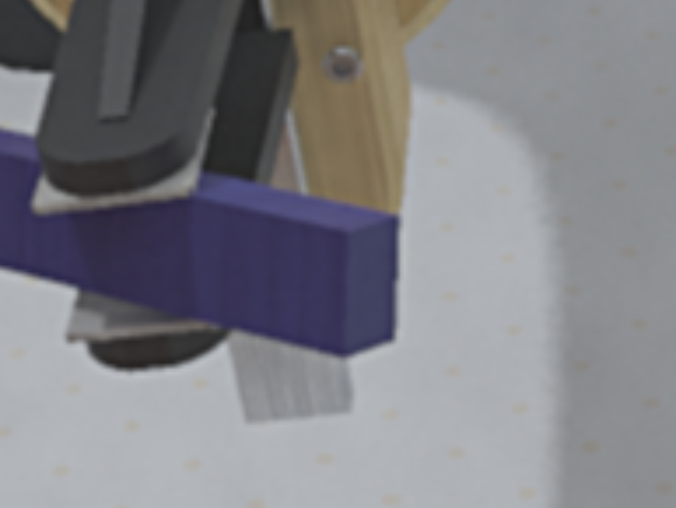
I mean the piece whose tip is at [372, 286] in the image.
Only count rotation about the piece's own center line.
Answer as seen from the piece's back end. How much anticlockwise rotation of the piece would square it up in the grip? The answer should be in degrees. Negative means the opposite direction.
-19
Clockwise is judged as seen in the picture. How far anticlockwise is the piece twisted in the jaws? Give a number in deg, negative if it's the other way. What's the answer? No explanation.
-19
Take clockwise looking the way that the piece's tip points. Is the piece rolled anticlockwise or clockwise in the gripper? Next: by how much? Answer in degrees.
Anticlockwise, 19 degrees
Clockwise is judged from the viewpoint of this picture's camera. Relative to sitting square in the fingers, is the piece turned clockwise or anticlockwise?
Clockwise
